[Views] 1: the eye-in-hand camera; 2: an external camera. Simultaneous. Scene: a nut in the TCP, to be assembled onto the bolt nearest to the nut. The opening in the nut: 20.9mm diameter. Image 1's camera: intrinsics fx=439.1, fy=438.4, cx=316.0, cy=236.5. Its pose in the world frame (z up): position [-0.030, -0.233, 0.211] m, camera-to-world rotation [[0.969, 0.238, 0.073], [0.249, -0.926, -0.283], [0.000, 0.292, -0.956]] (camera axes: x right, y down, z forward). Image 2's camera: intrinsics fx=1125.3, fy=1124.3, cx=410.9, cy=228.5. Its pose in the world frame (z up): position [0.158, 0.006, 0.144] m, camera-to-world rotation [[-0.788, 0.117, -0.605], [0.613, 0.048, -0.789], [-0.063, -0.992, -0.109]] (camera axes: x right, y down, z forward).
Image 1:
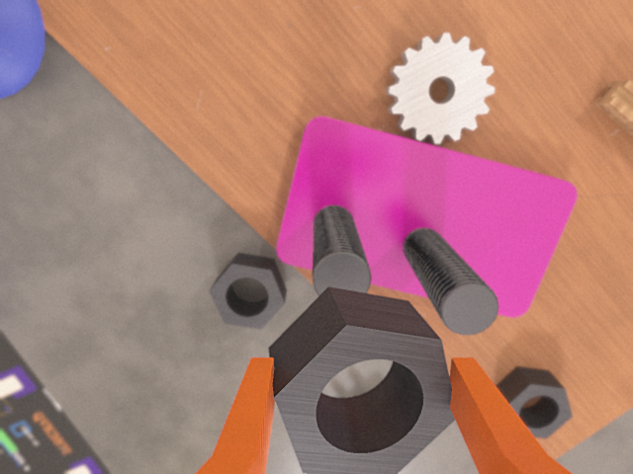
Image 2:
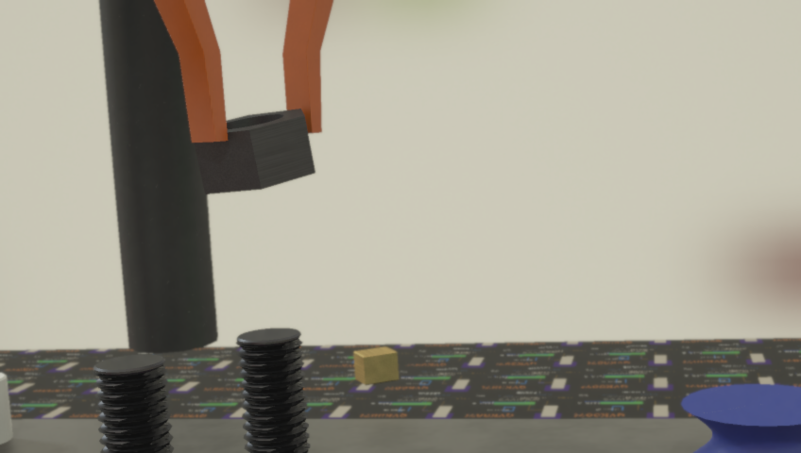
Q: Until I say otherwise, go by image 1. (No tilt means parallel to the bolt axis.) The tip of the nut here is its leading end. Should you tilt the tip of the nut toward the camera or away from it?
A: away
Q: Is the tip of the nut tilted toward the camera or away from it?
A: toward
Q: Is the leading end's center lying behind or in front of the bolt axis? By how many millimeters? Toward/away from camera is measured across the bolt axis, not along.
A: in front, 1 mm
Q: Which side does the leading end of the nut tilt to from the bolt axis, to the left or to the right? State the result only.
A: left
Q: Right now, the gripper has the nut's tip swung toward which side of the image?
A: Left
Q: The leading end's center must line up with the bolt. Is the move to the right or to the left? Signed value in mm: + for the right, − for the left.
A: 1
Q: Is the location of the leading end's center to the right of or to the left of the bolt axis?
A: left
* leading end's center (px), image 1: (349, 357)
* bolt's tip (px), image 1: (341, 280)
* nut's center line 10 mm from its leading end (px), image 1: (360, 385)
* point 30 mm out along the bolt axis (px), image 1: (348, 324)
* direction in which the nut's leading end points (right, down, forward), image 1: [-0.17, -0.29, 0.94]
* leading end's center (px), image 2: (260, 178)
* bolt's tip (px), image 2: (268, 334)
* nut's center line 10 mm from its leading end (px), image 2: (253, 145)
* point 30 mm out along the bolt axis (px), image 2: (260, 234)
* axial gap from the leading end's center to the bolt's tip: 46 mm
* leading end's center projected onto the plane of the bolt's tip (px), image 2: (272, 333)
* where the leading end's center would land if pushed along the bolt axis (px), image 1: (339, 278)
